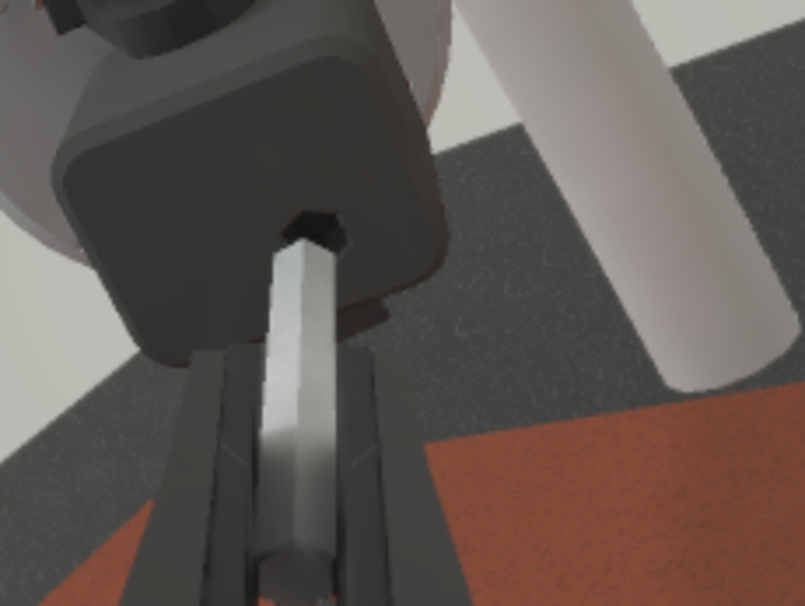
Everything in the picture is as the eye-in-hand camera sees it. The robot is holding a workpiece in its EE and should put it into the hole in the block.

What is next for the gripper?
Turn the workpiece 21° counterclockwise, as seen from its back end. Shift the workpiece 0.0010 m right and 0.0021 m away from the camera. Then slide it straight in.
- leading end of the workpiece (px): (304, 267)
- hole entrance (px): (315, 240)
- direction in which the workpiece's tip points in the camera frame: [0.01, -0.43, 0.90]
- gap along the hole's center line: 0.0097 m
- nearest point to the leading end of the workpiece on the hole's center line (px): (316, 289)
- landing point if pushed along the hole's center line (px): (304, 219)
